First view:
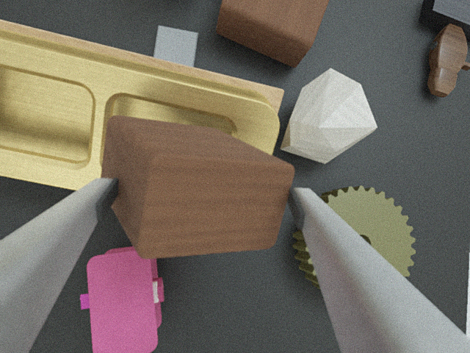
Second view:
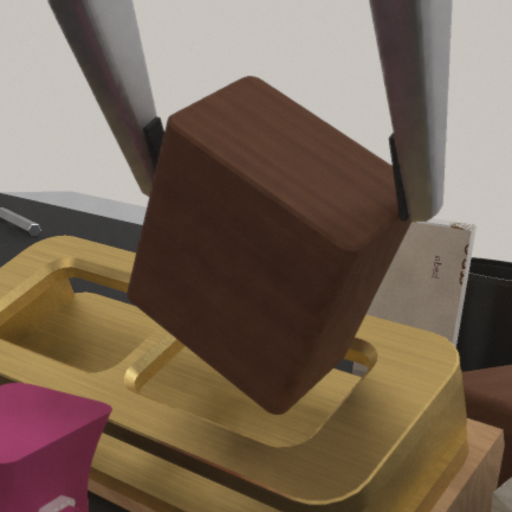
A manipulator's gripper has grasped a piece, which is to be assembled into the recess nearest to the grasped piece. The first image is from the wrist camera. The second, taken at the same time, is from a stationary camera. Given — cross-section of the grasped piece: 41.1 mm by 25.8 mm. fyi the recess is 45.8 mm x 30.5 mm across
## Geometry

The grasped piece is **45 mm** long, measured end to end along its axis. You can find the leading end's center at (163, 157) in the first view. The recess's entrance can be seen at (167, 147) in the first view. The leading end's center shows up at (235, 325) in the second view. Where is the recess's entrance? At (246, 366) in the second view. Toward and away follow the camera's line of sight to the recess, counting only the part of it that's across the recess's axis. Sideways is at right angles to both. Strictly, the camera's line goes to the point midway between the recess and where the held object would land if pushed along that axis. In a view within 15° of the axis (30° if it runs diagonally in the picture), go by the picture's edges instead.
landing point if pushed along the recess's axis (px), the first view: (167, 148)
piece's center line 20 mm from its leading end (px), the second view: (260, 256)
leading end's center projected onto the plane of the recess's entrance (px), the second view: (246, 366)
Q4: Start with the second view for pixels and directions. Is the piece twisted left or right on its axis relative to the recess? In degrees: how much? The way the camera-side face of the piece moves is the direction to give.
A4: left, 1 degree
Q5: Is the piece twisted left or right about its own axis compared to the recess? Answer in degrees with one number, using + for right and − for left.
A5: -1
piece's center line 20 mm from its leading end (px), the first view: (185, 176)
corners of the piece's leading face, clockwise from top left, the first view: (109, 115), (219, 130), (206, 191), (100, 189)
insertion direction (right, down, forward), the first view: [-0.04, -0.39, 0.92]
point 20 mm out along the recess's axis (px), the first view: (159, 167)
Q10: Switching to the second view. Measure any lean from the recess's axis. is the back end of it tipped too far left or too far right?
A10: right
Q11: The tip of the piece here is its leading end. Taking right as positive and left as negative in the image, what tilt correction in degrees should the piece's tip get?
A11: 23°
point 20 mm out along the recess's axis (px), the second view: (226, 289)
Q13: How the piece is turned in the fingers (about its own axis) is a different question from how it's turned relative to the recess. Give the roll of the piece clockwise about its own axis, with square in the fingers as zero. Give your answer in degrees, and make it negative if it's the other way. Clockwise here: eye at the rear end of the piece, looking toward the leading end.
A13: +10
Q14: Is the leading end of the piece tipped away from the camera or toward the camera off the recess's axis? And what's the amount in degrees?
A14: away, 16 degrees
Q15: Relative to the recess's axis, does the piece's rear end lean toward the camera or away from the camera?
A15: toward
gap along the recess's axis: 11.0 mm
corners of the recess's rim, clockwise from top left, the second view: (122, 380), (209, 301), (378, 350), (294, 447)
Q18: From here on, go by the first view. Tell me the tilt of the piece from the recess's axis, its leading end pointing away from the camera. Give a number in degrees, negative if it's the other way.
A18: +14
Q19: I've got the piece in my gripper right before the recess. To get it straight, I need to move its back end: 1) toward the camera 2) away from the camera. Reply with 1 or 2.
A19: 2
